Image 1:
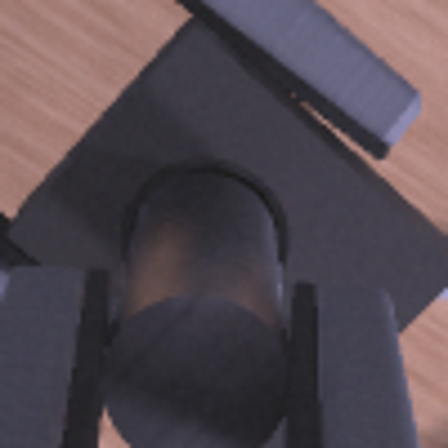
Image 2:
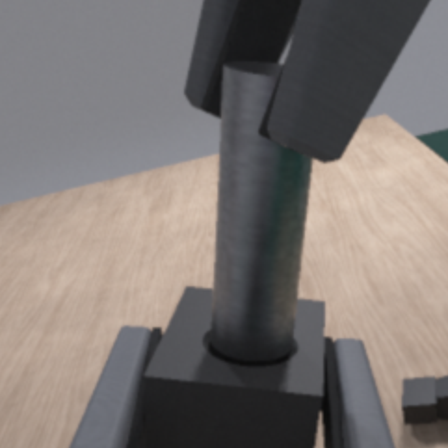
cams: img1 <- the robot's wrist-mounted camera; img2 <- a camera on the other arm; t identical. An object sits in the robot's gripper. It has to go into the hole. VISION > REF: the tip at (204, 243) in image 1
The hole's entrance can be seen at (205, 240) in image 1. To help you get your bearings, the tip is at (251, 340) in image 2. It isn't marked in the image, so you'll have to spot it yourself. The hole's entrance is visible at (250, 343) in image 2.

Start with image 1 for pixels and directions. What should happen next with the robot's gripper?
It's lined up and straight, so guide it straight in.
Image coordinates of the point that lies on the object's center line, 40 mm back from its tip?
(197, 354)
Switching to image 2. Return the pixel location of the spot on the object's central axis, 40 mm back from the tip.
(269, 123)
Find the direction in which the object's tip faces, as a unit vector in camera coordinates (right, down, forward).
[-0.09, 0.86, 0.51]
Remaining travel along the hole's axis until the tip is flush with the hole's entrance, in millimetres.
0.4 mm
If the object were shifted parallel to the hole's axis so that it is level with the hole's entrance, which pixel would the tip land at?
(251, 342)
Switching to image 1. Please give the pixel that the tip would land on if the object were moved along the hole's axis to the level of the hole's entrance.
(204, 242)
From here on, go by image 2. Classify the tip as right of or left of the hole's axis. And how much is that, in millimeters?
Right, 0.2 mm
